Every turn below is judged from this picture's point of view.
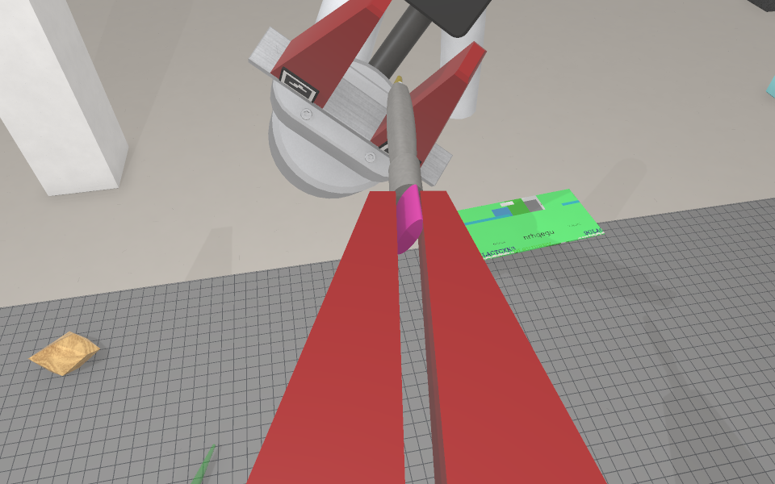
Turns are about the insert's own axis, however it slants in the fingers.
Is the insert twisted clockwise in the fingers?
yes
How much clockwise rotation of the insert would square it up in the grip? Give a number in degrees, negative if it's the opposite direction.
-27
